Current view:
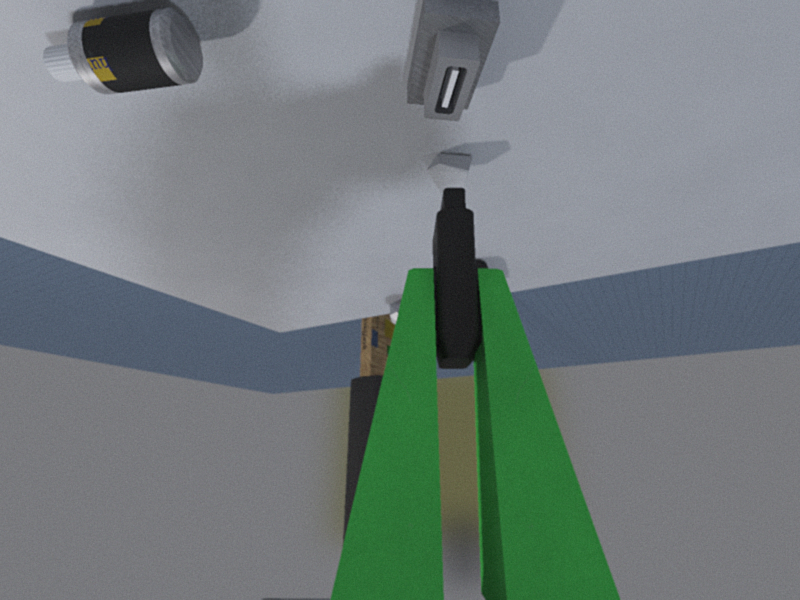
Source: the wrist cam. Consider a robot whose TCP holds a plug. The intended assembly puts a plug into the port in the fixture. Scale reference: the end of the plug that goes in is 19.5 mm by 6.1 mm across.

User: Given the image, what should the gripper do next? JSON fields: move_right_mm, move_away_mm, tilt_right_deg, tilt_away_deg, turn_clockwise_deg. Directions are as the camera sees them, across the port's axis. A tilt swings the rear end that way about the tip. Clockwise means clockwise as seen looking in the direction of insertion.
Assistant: {"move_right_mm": 1.1, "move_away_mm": -0.2, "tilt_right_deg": 1, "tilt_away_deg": -3, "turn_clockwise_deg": 8}

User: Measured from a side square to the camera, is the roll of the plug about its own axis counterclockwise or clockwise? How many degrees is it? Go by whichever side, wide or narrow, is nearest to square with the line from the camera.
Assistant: clockwise, 6°
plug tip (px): [451, 204]
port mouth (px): [450, 91]
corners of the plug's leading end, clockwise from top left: [443, 187], [465, 187], [457, 219], [438, 219]
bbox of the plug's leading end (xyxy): [438, 187, 465, 219]
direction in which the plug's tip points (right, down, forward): [0.01, -0.96, 0.29]
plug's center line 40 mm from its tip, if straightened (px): [456, 334]
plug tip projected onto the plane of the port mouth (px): [446, 92]
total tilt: 3°
